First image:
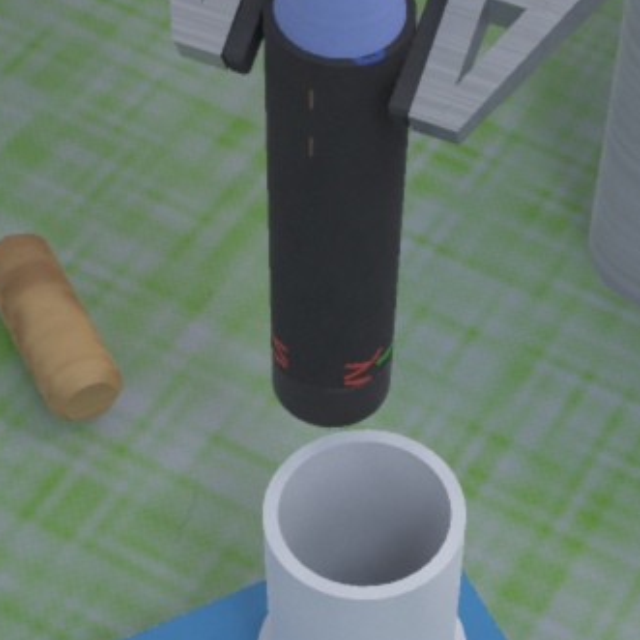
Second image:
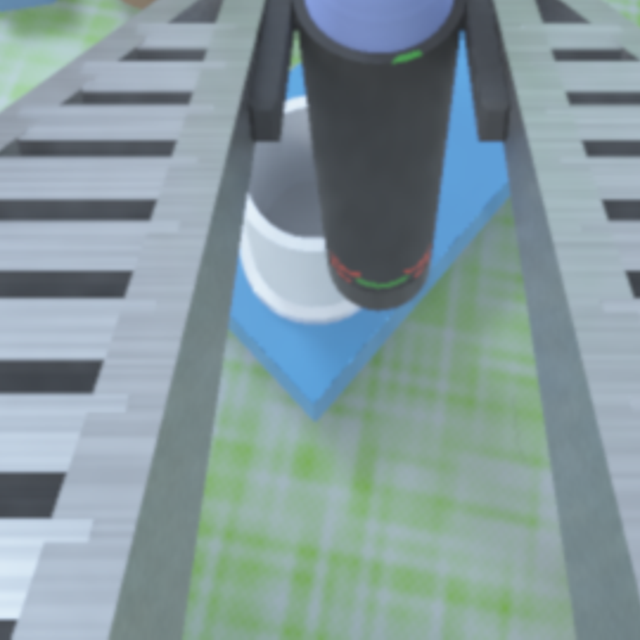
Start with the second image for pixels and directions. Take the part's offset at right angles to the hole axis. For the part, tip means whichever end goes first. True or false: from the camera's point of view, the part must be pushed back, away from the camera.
True
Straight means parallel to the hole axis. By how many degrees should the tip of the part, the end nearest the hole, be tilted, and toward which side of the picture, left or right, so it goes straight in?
3° to the left
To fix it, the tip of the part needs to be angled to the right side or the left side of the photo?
It needs to be angled to the left side.
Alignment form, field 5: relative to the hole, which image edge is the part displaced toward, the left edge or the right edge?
Right edge
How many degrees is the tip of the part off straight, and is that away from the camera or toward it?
4°, toward the camera
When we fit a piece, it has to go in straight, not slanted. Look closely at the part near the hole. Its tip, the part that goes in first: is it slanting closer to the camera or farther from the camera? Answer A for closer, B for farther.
A
